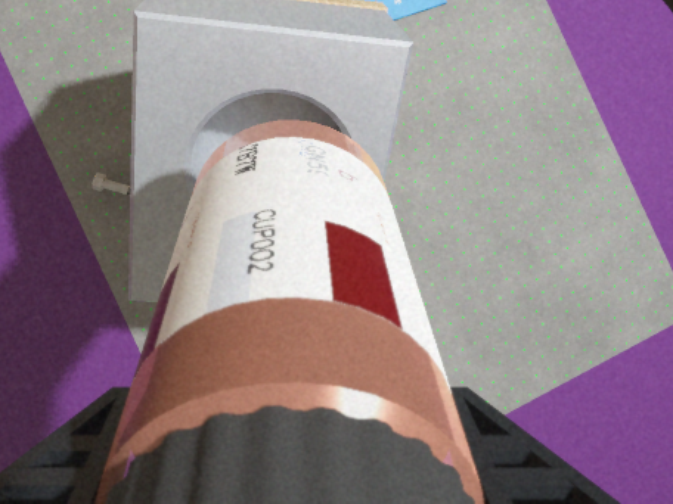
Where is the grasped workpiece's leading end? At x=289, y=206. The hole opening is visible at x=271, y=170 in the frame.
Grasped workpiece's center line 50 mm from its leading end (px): x=289, y=344
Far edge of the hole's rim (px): x=275, y=238
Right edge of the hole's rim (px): x=351, y=166
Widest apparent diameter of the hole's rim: 160 px
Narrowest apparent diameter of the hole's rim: 143 px
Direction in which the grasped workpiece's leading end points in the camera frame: [0.00, -0.39, 0.92]
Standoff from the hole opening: 3.87 cm
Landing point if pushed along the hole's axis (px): x=284, y=144

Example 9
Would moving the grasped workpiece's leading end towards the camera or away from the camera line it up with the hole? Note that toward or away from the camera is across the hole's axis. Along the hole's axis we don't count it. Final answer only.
Away

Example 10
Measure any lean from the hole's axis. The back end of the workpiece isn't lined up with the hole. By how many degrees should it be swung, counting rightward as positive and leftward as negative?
+2°

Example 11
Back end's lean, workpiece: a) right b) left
b

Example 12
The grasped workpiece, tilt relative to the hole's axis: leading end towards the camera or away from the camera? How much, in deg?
Away, 1°
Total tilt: 2°
